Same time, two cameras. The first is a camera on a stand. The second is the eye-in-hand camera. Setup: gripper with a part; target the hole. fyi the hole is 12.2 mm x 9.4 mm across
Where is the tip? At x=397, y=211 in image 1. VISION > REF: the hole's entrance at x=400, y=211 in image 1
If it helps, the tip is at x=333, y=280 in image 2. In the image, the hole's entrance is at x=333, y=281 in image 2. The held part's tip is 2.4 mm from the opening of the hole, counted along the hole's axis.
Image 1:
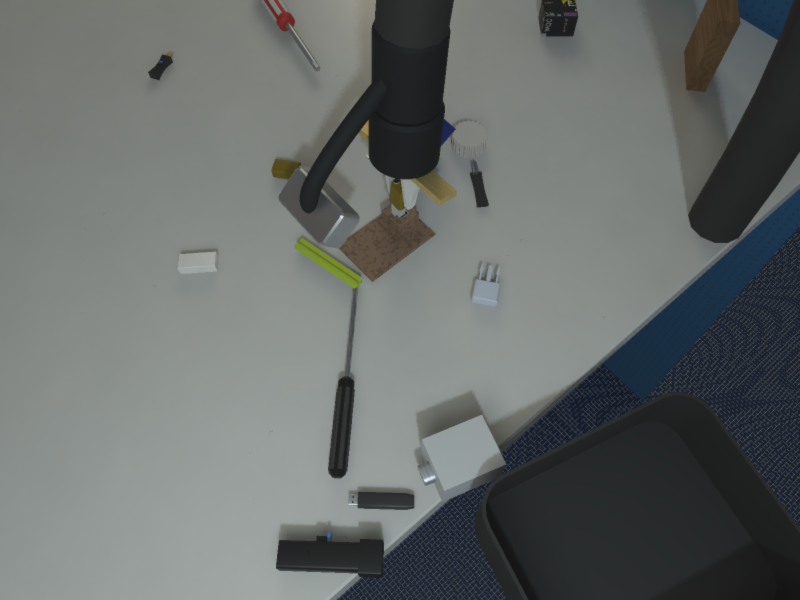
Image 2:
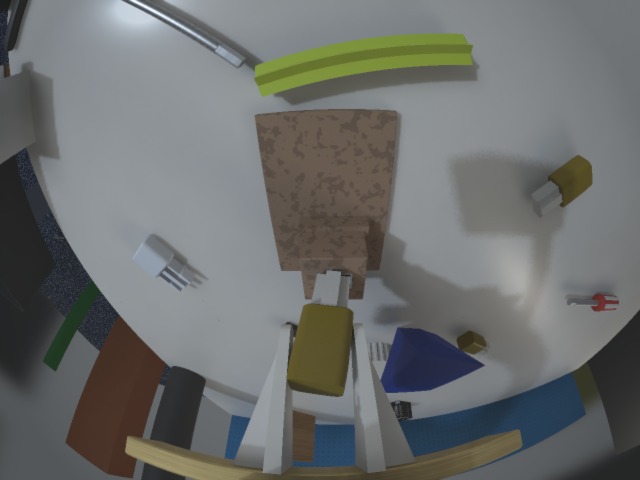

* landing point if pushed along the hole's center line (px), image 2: x=333, y=276
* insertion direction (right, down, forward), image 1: [0.02, 0.48, 0.88]

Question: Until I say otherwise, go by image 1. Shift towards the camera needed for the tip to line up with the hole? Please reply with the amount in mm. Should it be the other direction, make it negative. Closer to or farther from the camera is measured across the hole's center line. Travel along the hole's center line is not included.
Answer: -2

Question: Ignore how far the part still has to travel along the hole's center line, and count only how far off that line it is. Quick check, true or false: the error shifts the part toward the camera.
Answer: True
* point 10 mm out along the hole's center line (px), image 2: x=333, y=302
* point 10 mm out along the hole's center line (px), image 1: x=400, y=204
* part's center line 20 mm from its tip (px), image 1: x=399, y=198

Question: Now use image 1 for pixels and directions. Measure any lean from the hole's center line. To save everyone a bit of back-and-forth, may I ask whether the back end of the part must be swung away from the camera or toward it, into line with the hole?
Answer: Away

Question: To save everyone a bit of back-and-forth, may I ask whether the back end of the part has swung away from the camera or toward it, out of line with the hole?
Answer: Toward

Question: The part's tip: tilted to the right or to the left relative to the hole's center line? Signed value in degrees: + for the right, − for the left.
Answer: -5
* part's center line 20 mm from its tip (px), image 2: x=325, y=328
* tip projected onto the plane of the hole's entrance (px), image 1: x=397, y=212
